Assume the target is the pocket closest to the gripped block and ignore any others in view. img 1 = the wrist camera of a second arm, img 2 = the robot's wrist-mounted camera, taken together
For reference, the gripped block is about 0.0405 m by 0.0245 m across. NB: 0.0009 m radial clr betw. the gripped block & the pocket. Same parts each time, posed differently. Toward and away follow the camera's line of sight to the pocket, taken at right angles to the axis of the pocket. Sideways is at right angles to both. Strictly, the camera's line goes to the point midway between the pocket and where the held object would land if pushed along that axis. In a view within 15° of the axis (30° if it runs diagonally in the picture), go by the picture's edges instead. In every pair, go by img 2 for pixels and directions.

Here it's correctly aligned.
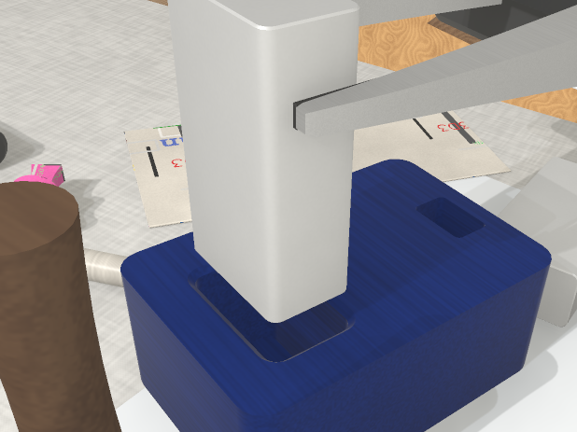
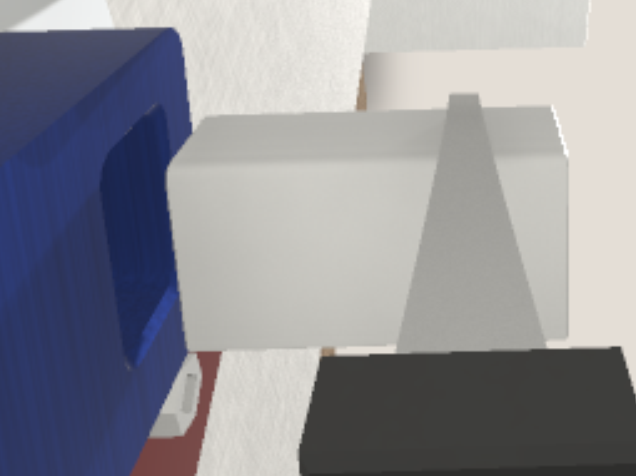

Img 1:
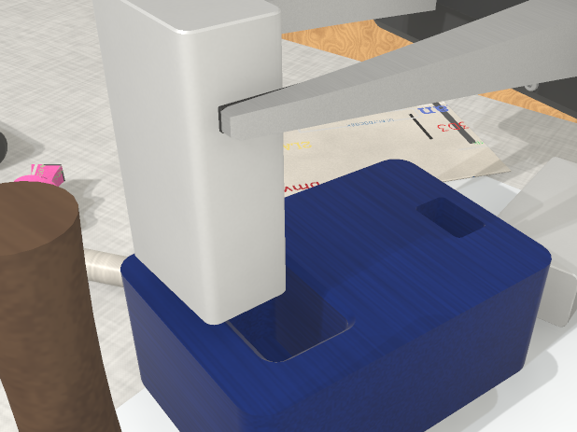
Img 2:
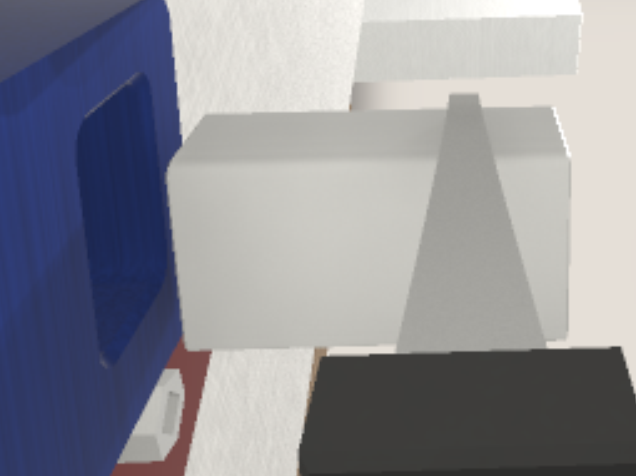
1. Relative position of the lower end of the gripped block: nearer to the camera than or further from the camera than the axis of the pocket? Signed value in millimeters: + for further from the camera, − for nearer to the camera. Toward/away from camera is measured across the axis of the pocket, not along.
16
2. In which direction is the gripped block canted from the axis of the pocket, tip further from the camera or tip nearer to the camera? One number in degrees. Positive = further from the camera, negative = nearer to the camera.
0
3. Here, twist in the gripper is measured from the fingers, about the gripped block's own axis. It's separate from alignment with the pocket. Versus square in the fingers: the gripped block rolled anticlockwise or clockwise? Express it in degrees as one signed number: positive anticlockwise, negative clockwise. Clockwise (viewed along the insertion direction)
0
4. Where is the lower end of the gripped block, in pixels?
[196, 227]

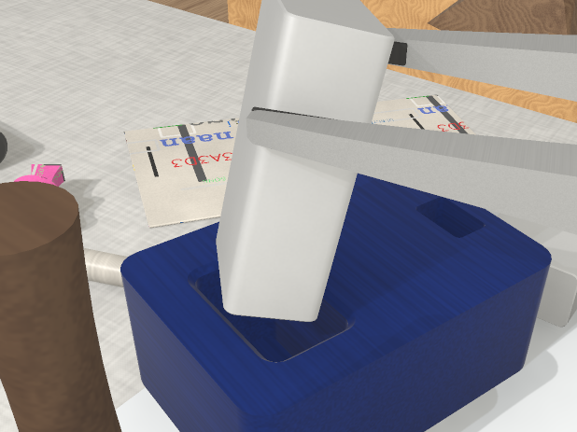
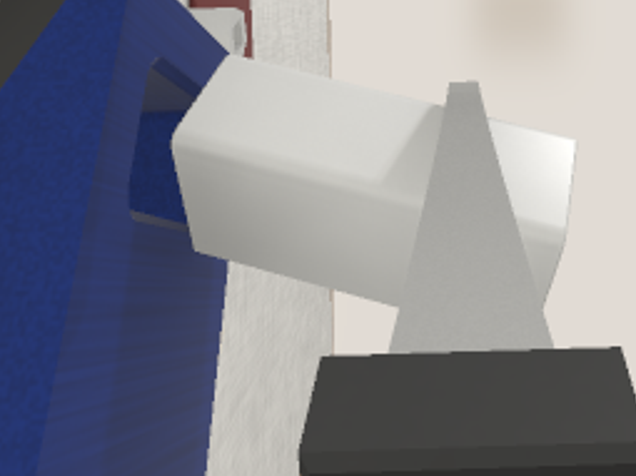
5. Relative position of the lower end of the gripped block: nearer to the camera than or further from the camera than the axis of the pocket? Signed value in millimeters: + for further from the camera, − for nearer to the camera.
3
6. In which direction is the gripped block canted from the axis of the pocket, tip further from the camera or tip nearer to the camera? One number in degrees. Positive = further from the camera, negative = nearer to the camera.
3
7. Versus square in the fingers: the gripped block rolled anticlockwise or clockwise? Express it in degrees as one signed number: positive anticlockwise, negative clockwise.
23
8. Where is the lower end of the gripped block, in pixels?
[211, 153]

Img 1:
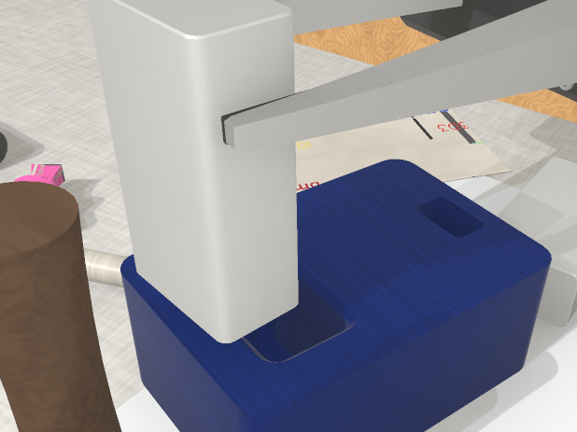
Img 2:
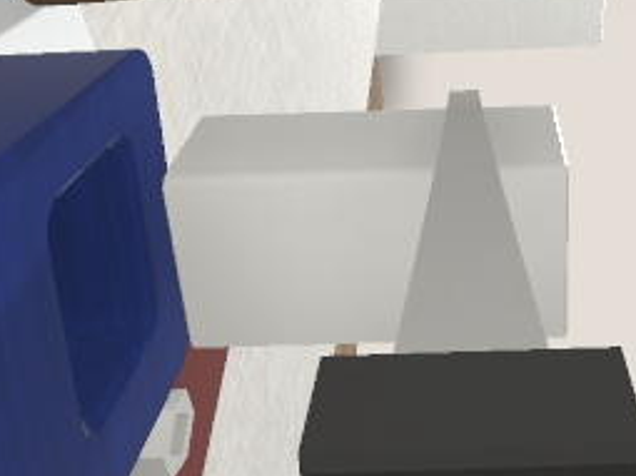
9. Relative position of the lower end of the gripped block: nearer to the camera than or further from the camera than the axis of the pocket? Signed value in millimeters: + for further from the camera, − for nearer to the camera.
13
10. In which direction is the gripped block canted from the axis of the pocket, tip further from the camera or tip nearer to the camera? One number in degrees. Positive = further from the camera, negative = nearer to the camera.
-1
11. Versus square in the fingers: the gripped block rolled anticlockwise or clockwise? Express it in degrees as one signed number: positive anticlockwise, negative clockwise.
5
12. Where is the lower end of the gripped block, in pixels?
[198, 228]

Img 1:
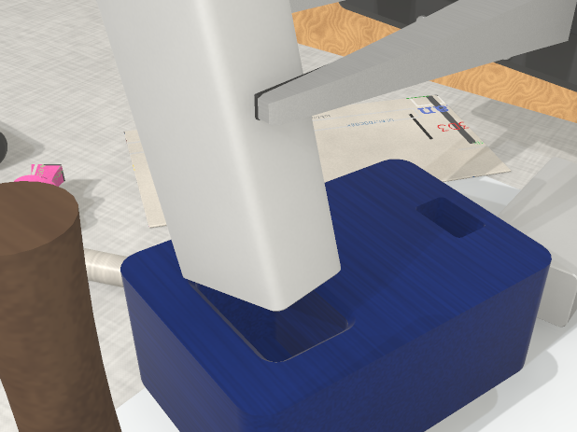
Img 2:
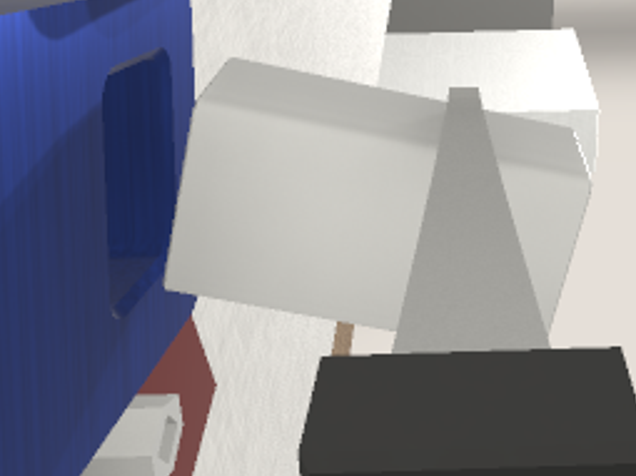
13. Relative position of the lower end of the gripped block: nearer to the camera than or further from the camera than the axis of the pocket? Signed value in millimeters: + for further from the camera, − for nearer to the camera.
3
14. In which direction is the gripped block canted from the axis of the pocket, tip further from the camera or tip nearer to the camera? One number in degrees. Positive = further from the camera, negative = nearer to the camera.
-8
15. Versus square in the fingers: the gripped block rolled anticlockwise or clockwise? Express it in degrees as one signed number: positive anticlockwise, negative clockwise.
0
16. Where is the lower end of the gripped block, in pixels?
[198, 167]
